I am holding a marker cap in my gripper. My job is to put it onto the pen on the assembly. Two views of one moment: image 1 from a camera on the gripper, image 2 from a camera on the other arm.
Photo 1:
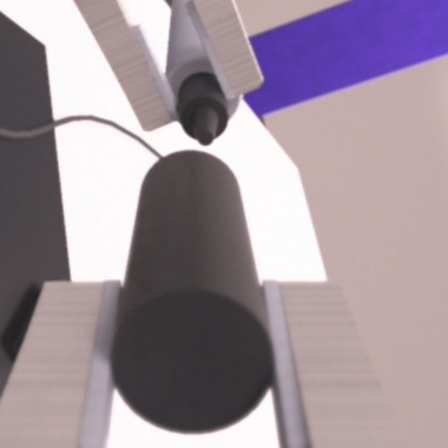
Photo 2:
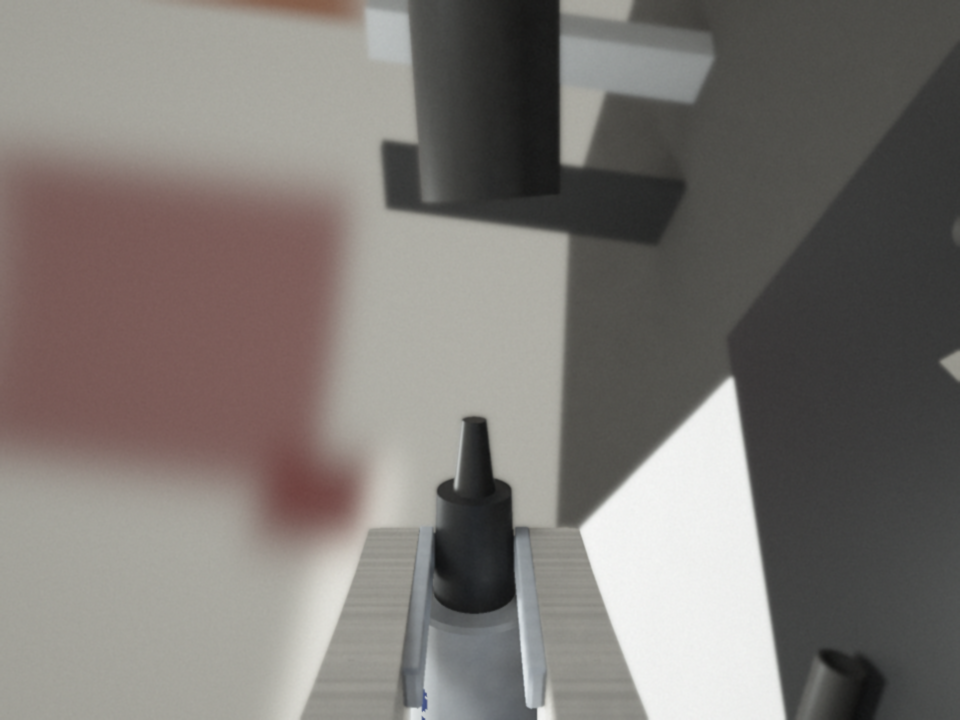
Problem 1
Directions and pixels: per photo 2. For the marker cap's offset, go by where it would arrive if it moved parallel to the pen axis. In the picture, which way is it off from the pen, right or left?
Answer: right

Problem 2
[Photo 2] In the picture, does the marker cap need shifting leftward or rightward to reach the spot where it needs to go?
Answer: It needs shifting leftward.

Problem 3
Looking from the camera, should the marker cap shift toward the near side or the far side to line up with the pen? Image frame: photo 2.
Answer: Far side

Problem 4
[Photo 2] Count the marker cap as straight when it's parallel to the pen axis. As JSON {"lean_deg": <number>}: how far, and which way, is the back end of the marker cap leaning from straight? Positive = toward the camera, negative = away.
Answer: {"lean_deg": 6.4}

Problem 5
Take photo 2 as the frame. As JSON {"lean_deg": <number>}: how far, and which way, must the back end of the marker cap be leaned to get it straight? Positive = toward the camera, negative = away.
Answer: {"lean_deg": -6.4}

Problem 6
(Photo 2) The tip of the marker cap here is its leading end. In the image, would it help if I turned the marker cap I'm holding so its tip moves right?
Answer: No
